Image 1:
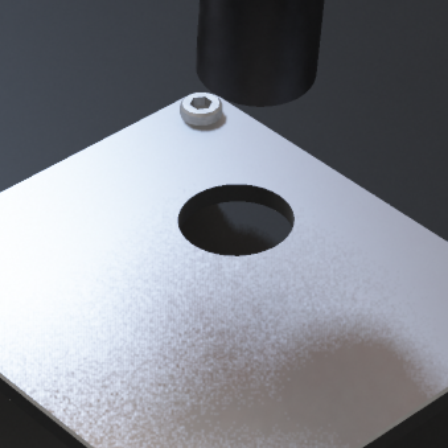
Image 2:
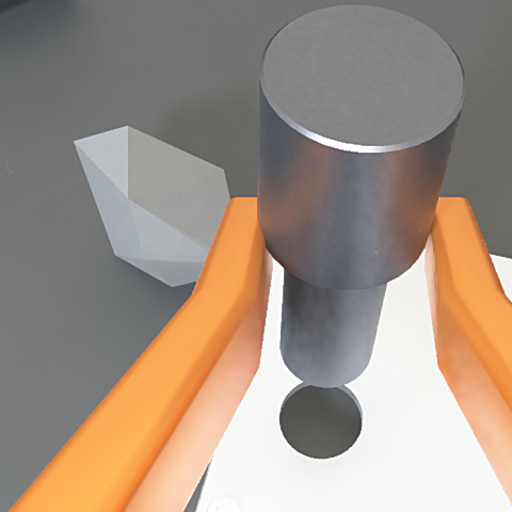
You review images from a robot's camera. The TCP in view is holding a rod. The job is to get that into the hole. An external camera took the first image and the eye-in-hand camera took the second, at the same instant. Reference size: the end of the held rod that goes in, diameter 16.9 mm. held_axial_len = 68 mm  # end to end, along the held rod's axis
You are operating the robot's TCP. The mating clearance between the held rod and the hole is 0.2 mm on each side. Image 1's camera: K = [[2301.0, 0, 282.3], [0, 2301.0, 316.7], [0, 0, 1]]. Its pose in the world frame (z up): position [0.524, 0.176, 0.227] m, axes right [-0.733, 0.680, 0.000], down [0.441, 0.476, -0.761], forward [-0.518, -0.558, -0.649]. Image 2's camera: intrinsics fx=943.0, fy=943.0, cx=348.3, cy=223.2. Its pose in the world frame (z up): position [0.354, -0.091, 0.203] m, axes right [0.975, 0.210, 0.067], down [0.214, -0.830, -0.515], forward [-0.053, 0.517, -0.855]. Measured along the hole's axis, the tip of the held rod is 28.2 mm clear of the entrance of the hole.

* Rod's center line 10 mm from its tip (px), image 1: (260, 10)
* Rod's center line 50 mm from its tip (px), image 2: (350, 167)
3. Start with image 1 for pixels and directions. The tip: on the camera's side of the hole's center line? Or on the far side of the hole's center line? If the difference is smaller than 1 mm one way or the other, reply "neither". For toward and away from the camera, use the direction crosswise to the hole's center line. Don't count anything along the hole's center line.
Camera's side
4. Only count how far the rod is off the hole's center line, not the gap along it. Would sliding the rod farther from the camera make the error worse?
No
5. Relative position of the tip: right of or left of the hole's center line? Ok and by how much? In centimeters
Right, 0.3 cm
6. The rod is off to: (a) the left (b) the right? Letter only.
b
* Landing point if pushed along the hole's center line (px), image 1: (257, 227)
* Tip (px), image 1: (256, 67)
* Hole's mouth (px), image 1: (236, 219)
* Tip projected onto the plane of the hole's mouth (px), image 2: (319, 400)
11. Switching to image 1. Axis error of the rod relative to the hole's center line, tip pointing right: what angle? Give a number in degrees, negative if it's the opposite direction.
-4.1
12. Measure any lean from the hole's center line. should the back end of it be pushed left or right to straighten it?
left
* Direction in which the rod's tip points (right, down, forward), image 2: [-0.09, 0.60, 0.80]
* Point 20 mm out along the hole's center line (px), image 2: (325, 381)
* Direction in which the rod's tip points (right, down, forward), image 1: [-0.07, 0.71, 0.70]
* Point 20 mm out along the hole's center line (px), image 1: (234, 108)
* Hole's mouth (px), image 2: (321, 417)
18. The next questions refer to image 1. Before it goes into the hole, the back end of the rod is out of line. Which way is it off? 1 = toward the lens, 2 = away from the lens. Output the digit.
1
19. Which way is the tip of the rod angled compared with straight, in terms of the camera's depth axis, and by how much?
Away from the camera, 4.5°
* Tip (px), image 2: (326, 345)
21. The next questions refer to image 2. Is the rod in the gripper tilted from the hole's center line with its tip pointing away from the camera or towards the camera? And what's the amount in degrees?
Towards, 6.0°
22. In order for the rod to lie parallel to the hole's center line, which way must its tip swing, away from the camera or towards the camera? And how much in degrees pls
Away, 6.0°
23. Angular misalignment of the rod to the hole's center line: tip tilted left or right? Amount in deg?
Left, 0.6°
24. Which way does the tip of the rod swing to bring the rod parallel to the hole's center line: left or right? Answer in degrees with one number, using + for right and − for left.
0.6
